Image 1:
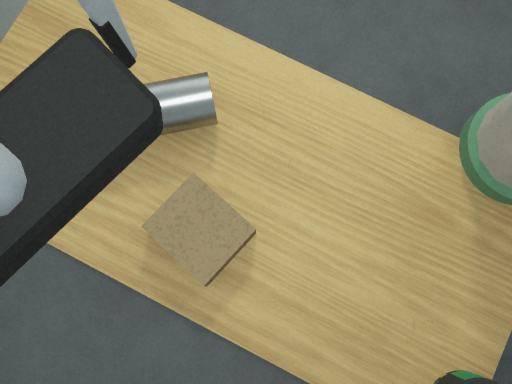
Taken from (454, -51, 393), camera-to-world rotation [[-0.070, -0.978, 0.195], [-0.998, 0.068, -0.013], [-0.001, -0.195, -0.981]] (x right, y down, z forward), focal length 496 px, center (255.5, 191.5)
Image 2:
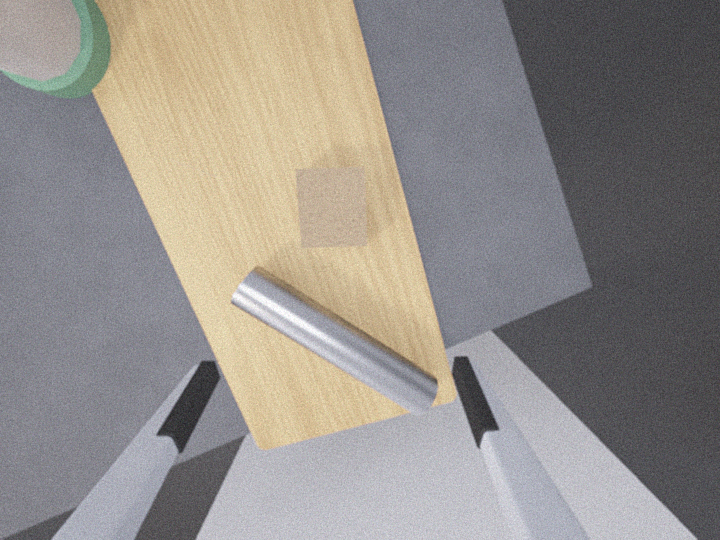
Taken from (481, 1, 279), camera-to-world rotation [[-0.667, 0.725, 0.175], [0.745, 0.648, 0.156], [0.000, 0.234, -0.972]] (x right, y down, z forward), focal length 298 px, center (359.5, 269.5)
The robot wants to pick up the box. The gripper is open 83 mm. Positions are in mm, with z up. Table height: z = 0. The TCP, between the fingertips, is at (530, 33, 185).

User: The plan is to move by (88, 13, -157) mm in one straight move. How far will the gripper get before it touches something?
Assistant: About 166 mm

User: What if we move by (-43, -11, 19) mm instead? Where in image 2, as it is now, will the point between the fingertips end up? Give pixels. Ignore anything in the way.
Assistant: (406, 272)

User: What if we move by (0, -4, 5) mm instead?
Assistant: (323, 368)

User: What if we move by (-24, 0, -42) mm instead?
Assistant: (375, 284)

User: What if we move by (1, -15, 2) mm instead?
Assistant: (300, 345)

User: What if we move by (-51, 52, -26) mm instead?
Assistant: (506, 327)

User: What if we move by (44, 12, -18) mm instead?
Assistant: (295, 427)

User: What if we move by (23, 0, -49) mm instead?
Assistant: (314, 343)

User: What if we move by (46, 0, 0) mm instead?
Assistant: (256, 447)
